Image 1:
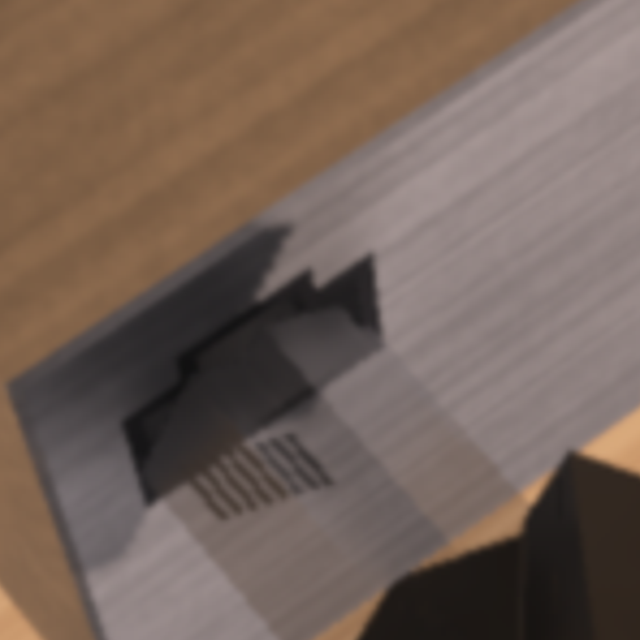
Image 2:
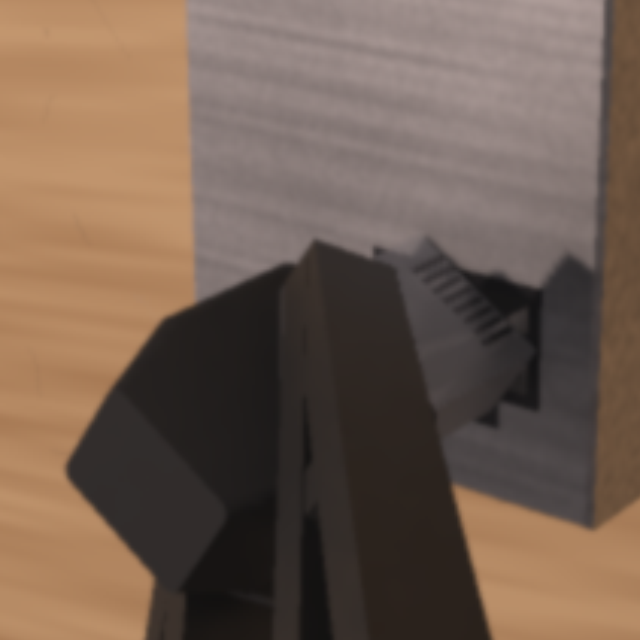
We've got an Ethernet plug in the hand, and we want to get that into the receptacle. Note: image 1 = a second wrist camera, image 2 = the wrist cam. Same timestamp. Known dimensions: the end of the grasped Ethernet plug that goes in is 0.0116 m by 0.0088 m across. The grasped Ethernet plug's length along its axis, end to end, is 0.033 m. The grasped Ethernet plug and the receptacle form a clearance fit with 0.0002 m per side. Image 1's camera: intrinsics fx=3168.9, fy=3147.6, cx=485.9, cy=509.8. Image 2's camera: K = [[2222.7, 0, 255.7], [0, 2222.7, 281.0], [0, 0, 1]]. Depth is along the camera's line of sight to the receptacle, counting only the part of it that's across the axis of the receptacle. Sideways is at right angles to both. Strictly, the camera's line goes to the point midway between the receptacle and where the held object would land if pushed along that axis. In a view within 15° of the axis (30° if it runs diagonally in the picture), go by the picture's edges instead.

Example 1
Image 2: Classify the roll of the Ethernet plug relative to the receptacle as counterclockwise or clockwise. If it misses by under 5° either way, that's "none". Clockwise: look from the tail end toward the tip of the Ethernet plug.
Clockwise
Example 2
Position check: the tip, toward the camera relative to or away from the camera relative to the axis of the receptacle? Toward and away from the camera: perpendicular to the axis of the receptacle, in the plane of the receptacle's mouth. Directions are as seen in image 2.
Toward
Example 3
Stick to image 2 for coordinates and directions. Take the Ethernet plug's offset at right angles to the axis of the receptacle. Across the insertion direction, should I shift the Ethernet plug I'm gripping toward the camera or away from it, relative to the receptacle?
I should shift it away from the camera.
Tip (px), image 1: (254, 395)
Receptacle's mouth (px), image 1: (257, 382)
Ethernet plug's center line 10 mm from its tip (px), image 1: (382, 544)
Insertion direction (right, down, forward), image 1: [-0.62, -0.70, 0.36]
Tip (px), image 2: (458, 321)
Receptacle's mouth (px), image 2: (455, 327)
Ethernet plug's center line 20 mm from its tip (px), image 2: (280, 417)
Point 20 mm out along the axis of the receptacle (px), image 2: (278, 423)
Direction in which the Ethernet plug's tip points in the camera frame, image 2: [0.63, -0.29, 0.72]
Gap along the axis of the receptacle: 0.2 mm
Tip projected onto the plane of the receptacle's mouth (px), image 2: (459, 320)
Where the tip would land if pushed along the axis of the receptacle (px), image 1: (252, 392)
